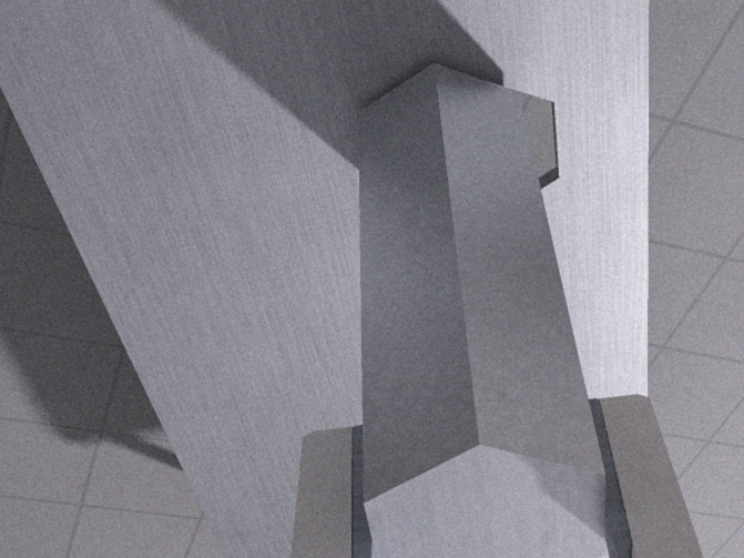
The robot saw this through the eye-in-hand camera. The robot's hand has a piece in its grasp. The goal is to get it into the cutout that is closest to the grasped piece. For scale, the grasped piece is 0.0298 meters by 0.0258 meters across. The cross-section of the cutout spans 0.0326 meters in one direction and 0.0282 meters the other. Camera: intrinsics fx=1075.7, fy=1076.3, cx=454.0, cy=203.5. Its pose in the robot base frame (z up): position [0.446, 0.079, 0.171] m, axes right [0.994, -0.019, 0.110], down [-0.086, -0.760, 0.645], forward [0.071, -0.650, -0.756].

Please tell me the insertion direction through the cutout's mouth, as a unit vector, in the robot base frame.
[0.00, 0.00, -1.00]

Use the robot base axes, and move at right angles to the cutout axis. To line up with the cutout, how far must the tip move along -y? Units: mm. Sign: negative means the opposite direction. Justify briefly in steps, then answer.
Move right ≈ 4.6 mm, along [0.99, 0.13, 0.00]
Move to the far side ≈ 5.3 mm, along [0.13, -0.99, 0.00]
y: 4.6 × 0.13 + 5.3 × -0.99 = -4.6 mm
So: +4.6

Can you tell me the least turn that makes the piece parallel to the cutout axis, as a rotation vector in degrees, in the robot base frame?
[2, 2, 0]

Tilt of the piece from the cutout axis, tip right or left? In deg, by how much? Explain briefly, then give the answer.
Tip at (443, 140)
50 mm back along its center line: (470, 368)
If it were straight, that would be at (482, 374)
The difference has a component of 11.3 px left
At about 7.8 px/mm, that's 11.3 / 7.8 = 1.4 mm
Its rear end leans asin(1.4 / 50) = 2° that way, so its tip points right
So: right, 2°

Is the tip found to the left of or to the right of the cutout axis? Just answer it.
left

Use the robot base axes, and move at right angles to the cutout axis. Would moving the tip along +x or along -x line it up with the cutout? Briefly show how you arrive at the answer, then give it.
Move right ≈ 4.6 mm, along [0.99, 0.13, 0.00]
Move to the far side ≈ 5.3 mm, along [0.13, -0.99, 0.00]
x: 4.6 × 0.99 + 5.3 × 0.13 = 5.2 mm
So: +x

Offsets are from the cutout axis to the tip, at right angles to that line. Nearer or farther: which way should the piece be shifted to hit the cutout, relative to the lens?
Farther

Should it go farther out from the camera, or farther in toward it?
Farther out from the camera, 5.3 mm.

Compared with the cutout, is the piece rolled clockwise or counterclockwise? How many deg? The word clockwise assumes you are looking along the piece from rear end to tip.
clockwise, 2°

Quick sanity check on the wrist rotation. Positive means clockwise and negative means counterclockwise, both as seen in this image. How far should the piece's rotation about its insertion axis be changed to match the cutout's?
-2°

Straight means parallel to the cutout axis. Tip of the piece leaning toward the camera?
No
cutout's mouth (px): (474, 154)
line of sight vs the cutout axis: 38°
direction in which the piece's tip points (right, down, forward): [-0.08, -0.63, 0.78]
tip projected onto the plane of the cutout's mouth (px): (442, 134)
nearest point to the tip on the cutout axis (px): (475, 160)
